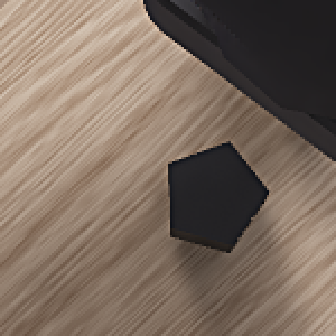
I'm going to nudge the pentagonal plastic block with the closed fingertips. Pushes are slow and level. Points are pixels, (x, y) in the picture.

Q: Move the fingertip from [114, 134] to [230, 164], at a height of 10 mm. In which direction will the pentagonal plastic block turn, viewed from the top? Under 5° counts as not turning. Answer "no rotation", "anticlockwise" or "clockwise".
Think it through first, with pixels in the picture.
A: In the picture, it goes mostly right.
The center of mass is at [213, 199].
The push's line passes above the center of mass.
Pushing right, above the center of mass, turns it clockwise.
Answer: clockwise
